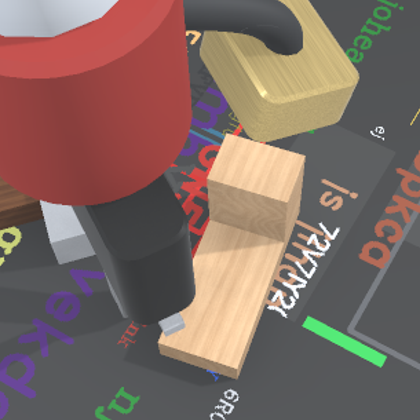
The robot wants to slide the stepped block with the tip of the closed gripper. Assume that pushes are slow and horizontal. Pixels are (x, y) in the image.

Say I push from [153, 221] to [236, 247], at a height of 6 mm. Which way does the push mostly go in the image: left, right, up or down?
right

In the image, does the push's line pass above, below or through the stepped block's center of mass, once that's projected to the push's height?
Through it

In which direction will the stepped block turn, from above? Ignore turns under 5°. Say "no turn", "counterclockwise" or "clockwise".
no turn
